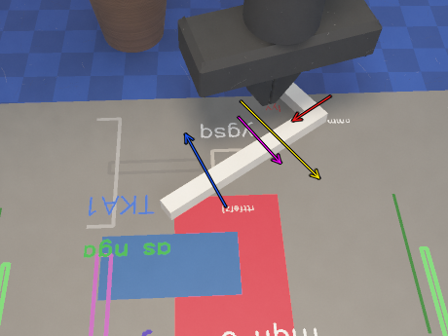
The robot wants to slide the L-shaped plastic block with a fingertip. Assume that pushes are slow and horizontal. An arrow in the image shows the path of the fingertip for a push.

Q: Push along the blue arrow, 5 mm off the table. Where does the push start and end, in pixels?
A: From (225, 206) to (185, 134)

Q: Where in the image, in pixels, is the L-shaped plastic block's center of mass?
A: (258, 143)

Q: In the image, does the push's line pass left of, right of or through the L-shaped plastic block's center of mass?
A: Left of it

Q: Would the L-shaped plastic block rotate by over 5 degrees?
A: Yes
